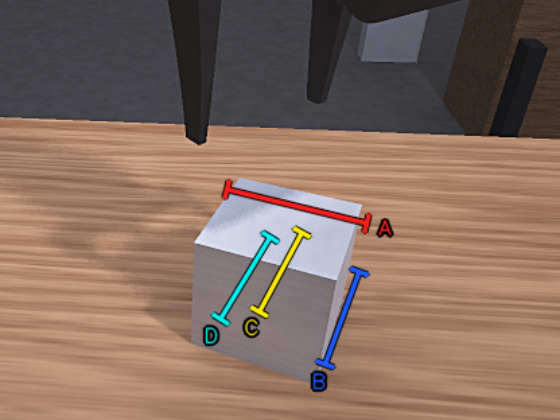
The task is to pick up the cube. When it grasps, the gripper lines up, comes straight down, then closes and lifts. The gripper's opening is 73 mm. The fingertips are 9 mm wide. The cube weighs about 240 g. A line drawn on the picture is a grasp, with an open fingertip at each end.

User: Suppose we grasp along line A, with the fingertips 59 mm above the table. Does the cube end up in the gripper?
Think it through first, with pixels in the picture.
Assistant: Open fingertips: (227, 189) and (366, 223)
Way in: clear.
The fingers overlap it by 5 mm from their tips.
Width at the pads: 63 mm
Once gripped, the pads press on it head-on.
Weight: about 240 g
Center of mass: (275, 275), 25 mm horizontally from the middle of where it's gripped
The pads can hold that.
Answer: Yes.
